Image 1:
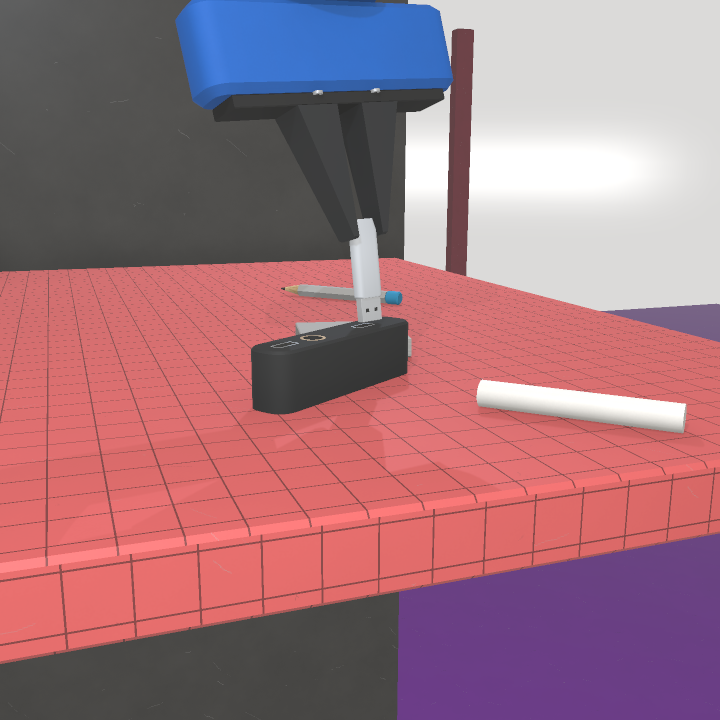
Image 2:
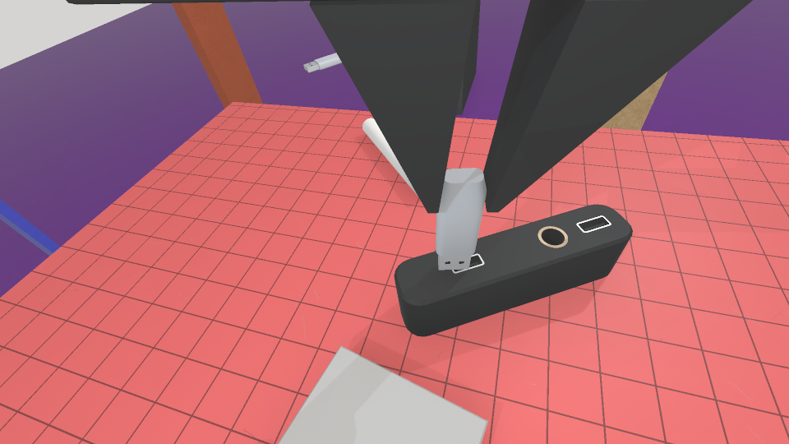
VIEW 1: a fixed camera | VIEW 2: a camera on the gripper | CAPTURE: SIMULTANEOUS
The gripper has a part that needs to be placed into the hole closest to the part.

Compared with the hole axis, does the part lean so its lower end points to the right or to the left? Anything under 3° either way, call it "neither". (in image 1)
right

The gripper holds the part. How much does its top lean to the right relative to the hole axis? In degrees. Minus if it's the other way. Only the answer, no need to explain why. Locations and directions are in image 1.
-5

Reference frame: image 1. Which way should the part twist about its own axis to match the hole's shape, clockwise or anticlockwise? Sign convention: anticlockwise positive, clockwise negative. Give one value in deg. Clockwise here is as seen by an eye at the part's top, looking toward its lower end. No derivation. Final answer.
17

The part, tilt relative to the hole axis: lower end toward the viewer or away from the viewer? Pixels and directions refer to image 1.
toward

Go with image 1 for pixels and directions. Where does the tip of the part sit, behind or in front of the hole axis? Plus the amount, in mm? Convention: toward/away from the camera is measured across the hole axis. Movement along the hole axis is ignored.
behind, 4.6 mm

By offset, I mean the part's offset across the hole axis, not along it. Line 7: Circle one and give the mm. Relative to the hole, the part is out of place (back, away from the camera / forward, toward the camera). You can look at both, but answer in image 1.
Back, away from the camera, 4.6 mm
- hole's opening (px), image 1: [363, 325]
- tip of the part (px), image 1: [370, 320]
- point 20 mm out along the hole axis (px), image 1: [363, 285]
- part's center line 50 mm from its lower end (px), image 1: [361, 220]
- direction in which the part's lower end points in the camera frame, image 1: [0.09, 0.98, 0.16]
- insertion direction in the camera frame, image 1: [0.00, 0.97, 0.22]
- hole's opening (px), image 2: [466, 263]
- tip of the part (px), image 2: [453, 265]
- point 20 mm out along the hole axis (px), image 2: [468, 230]
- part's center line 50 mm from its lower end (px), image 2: [463, 177]
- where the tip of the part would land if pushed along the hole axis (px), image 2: [453, 267]
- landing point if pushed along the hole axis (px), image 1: [370, 323]
